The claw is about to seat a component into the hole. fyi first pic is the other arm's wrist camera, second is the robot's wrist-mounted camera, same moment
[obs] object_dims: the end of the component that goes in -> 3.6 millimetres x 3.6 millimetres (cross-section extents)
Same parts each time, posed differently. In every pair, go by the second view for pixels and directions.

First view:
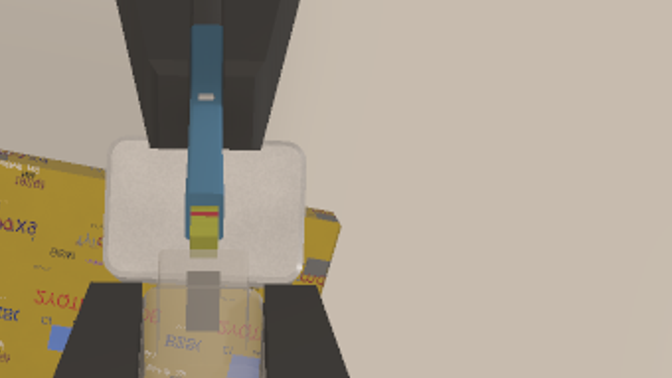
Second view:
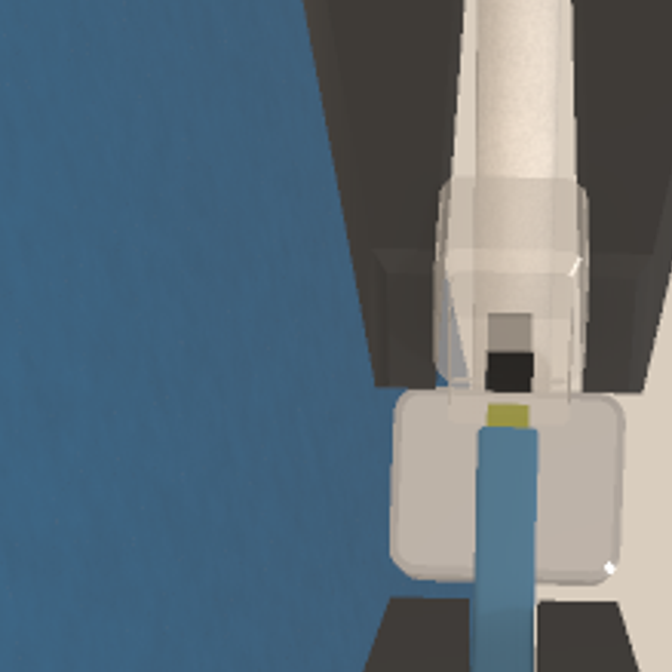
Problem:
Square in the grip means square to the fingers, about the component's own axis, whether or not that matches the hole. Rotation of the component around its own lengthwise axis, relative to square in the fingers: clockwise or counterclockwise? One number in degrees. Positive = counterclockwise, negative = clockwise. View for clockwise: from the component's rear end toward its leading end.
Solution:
0
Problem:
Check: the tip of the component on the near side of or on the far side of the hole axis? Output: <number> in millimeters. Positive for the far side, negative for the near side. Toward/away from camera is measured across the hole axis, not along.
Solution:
0.0
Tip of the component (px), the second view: (508, 420)
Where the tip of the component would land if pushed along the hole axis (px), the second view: (509, 372)

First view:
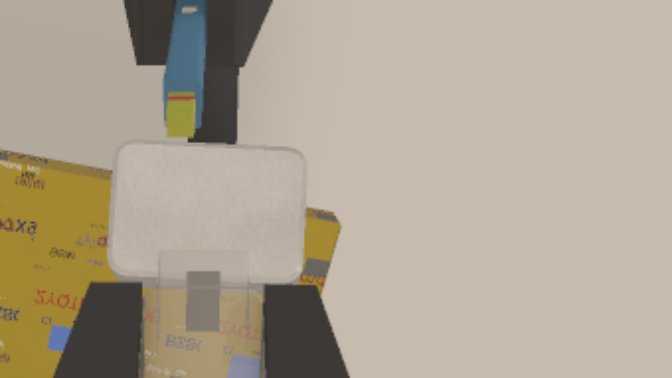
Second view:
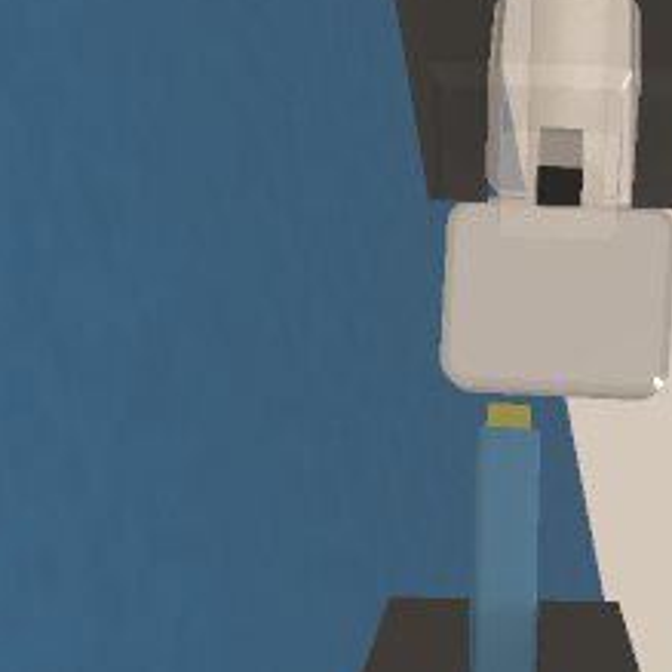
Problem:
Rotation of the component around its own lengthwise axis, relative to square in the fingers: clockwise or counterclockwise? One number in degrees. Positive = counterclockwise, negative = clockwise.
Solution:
-3
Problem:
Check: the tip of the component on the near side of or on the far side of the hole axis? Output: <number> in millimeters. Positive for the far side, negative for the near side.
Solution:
7.7
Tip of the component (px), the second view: (508, 420)
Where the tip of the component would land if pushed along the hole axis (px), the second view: (519, 257)

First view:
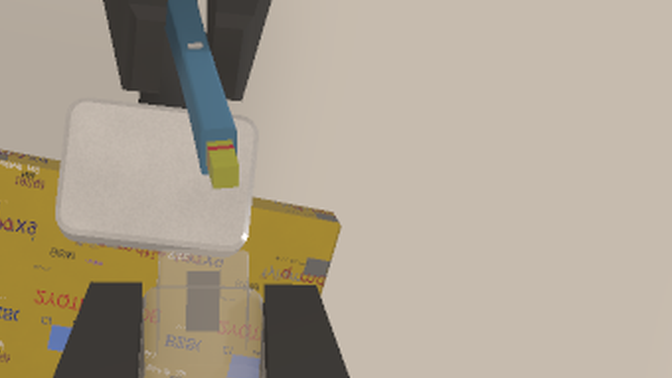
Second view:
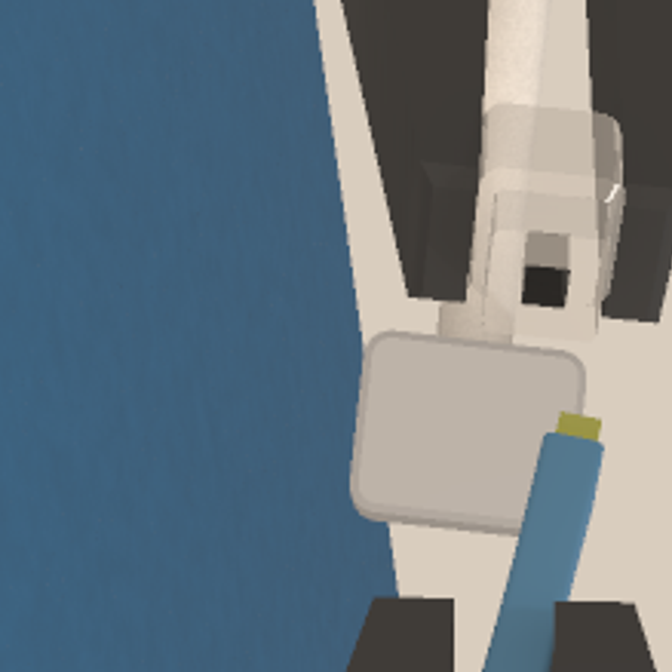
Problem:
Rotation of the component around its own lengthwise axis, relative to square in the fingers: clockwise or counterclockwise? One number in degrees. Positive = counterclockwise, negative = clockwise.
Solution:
-6
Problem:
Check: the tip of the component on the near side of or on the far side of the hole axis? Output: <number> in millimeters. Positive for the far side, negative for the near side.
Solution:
0.5
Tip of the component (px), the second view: (578, 432)
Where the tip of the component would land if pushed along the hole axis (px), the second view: (575, 291)
